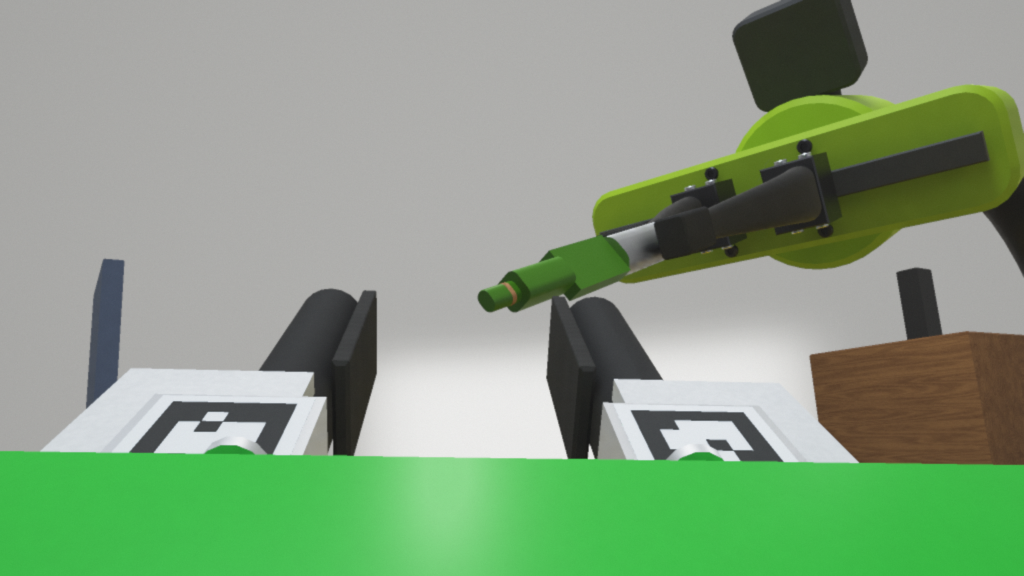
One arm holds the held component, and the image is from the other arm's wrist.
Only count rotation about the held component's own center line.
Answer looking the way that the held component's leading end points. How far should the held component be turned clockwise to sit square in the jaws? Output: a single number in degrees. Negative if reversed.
-28.7
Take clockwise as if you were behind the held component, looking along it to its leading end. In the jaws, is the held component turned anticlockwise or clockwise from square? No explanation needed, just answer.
Clockwise
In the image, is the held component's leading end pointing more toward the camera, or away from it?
Toward
